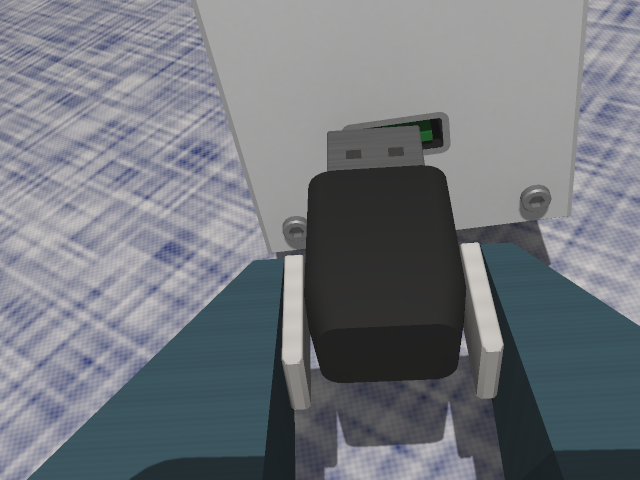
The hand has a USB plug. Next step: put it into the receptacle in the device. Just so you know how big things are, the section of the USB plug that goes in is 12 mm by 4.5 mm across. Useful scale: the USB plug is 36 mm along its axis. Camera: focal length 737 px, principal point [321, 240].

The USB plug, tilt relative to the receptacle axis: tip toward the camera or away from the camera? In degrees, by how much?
away, 1°
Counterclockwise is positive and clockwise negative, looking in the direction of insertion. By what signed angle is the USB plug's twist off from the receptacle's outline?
-5°
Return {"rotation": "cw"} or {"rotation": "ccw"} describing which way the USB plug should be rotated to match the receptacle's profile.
{"rotation": "ccw"}
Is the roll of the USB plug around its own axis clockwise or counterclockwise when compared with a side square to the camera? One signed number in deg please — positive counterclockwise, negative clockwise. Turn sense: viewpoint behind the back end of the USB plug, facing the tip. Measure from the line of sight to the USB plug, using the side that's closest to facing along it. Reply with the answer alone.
-1
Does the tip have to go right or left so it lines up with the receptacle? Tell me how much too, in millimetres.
right, 3.0 mm
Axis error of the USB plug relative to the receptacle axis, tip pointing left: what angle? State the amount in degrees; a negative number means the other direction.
-1
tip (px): [373, 141]
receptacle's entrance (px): [396, 138]
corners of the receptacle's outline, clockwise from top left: [347, 130], [441, 117], [443, 146], [352, 159]
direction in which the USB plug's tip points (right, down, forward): [0.01, -0.68, 0.73]
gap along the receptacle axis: 0.2 mm
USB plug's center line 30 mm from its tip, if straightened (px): [389, 313]
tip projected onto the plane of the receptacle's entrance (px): [373, 140]
